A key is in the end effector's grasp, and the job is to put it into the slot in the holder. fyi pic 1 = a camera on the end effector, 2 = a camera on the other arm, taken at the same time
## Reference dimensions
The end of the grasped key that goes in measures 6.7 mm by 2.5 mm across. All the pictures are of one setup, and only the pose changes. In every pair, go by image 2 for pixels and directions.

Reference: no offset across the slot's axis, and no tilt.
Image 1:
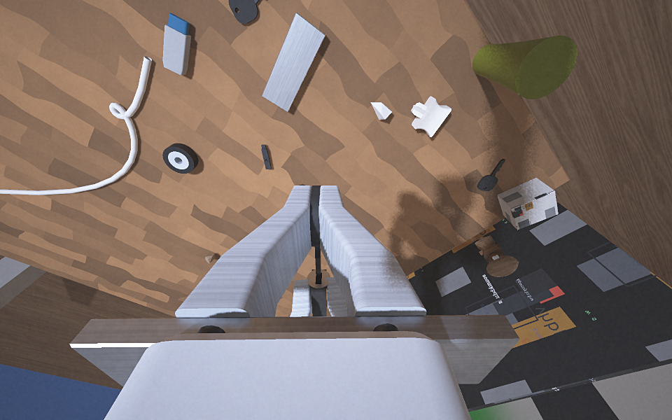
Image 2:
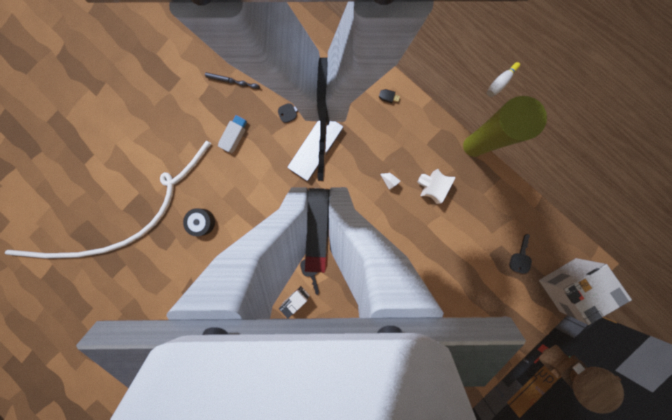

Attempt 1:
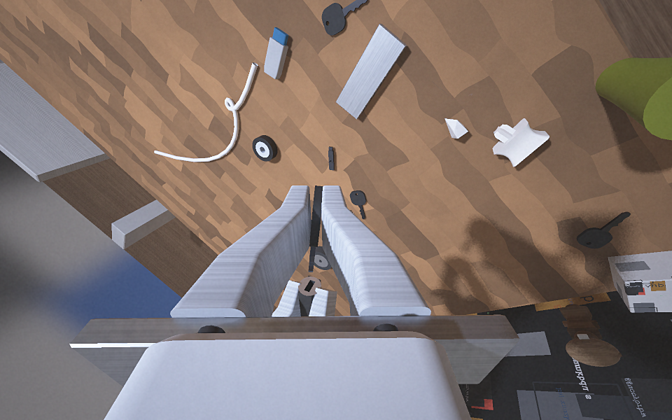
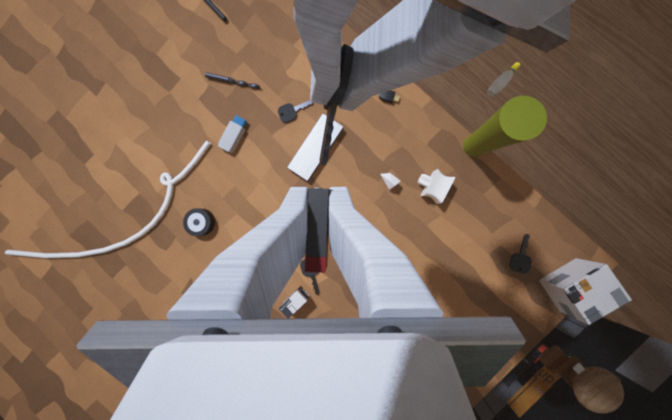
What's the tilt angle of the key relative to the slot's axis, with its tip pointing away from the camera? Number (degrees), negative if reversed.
1
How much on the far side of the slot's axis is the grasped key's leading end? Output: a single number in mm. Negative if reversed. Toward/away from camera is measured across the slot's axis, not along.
1
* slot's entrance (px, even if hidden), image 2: (320, 190)
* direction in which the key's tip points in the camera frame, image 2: [-0.16, 0.99, -0.03]
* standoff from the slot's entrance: 11 mm

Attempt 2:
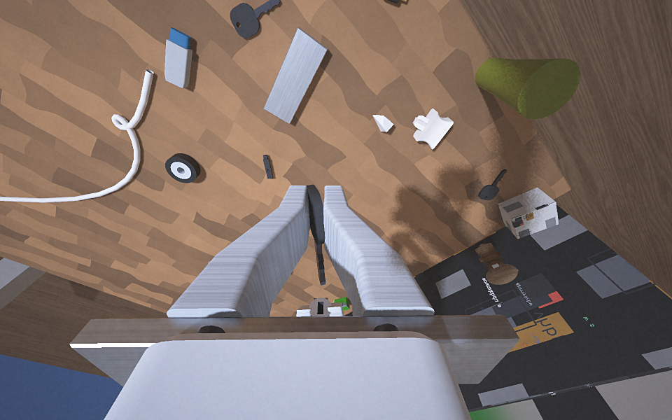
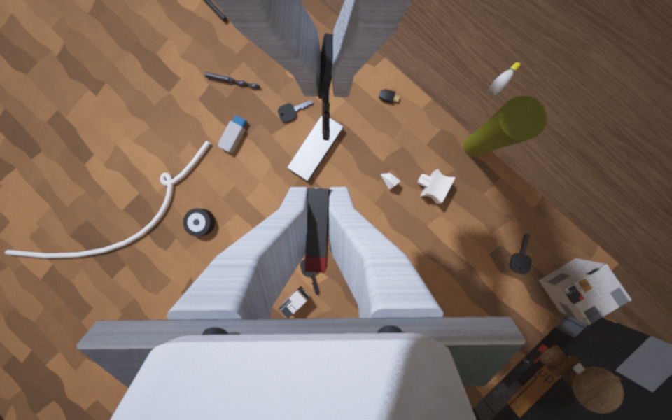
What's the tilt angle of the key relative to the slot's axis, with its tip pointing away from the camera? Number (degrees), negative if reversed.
-14
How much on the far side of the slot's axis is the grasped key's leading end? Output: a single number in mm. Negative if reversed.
0
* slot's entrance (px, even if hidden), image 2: (320, 190)
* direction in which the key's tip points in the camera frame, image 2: [0.03, 0.96, -0.27]
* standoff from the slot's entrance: 22 mm
